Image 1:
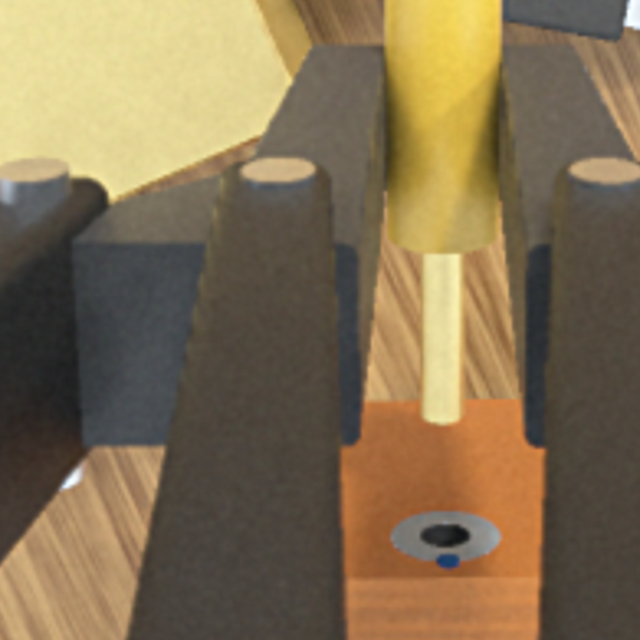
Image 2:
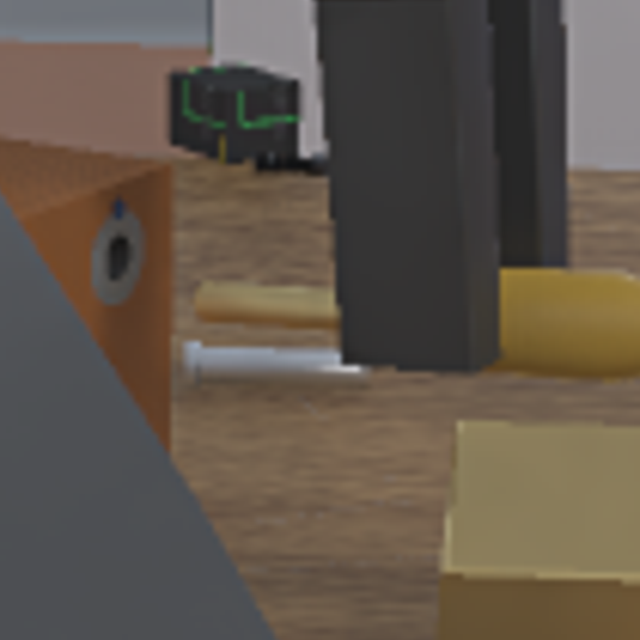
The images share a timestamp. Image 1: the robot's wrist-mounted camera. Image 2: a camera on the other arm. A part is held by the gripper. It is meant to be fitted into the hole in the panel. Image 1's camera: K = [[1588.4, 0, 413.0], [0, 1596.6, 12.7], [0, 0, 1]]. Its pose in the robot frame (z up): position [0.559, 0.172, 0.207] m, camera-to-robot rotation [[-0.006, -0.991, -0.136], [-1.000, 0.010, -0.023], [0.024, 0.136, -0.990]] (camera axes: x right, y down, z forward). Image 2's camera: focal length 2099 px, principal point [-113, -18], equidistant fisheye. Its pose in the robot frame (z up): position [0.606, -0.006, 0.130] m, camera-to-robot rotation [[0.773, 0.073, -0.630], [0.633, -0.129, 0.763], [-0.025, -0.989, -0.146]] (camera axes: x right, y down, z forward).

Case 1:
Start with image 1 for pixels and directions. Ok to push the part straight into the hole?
No. Swing the part's back end 6° to the far side, pivoting on its tip. Shift the part 3.0 mm to the near side. Then guide it straight in.
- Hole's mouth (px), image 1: [445, 535]
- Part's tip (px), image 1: [442, 418]
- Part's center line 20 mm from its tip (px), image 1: [442, 212]
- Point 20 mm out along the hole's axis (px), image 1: [444, 322]
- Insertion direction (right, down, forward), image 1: [0.01, 0.99, 0.14]
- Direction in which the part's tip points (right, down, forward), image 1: [0.00, 0.97, 0.23]
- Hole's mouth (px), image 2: [117, 257]
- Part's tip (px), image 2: [200, 301]
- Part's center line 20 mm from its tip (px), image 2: [380, 313]
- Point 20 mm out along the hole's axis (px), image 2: [290, 287]
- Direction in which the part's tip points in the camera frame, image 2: [-0.77, 0.02, 0.64]
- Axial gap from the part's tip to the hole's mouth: 9.8 mm
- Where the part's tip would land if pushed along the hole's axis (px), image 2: [118, 286]
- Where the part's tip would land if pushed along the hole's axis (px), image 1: [442, 520]
